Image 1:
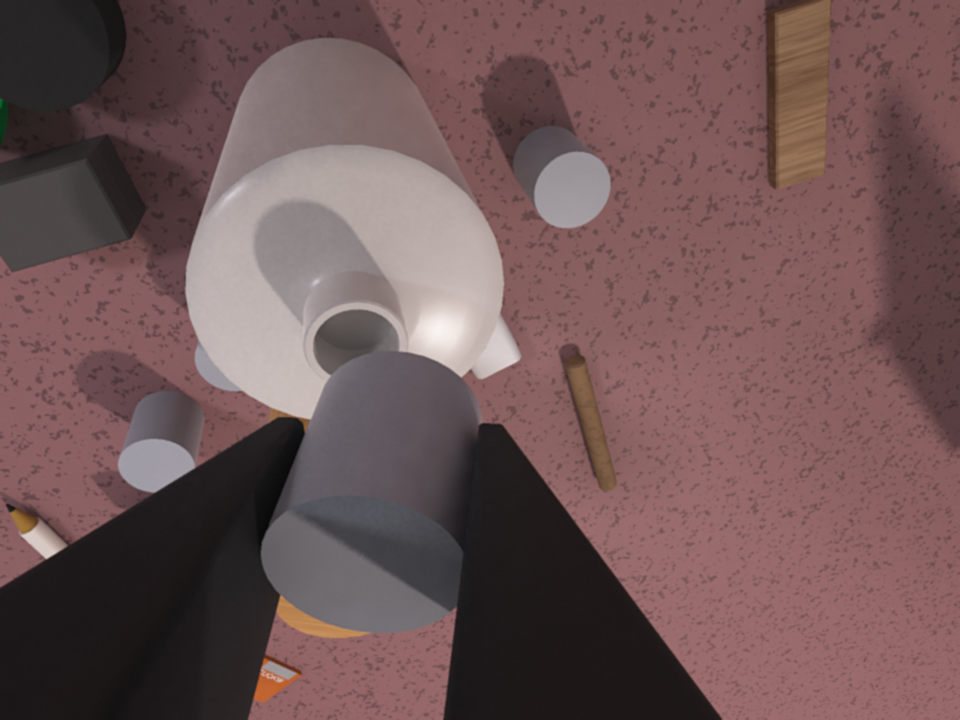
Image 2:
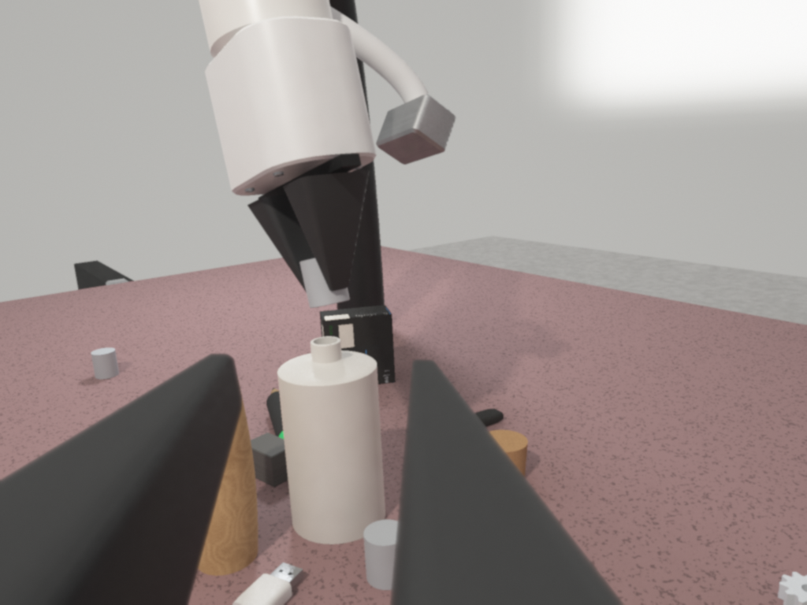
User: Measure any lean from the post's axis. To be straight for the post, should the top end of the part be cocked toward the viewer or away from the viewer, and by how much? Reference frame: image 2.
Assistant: Toward the viewer, 12°
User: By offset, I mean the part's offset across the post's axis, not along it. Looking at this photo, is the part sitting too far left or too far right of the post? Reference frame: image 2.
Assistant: It's sitting too far right.
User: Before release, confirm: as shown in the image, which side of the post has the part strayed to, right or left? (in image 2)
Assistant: Right
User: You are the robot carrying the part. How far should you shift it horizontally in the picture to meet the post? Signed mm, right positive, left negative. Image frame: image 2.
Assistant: -3.7 mm
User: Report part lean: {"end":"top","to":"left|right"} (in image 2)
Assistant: {"end":"top","to":"left"}
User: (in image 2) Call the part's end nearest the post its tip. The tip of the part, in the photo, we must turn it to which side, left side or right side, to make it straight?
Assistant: left
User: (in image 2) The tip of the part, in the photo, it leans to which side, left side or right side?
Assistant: right
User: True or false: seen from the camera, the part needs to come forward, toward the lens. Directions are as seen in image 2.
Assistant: False
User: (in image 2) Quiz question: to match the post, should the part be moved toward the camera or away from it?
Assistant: Away from it
